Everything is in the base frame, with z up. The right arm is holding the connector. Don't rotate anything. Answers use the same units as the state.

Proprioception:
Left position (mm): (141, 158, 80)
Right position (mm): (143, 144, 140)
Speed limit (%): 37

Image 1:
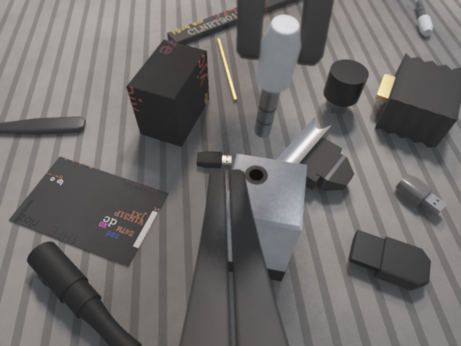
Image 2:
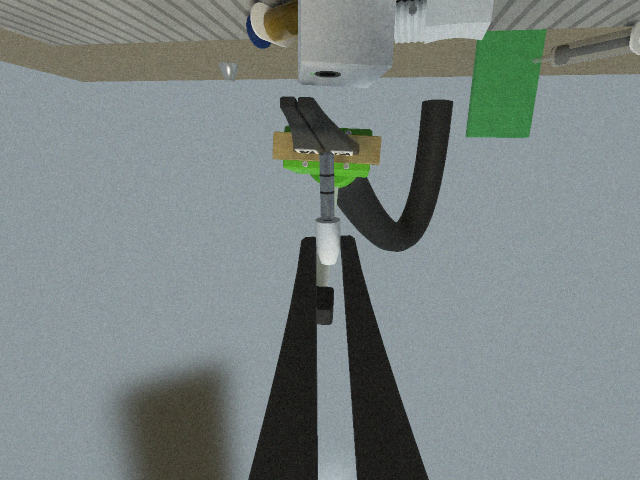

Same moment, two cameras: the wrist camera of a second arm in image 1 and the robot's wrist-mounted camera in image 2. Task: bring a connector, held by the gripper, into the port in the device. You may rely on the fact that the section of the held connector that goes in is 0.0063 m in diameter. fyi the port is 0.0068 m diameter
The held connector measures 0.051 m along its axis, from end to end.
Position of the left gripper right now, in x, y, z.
(141, 158, 80)
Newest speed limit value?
37%
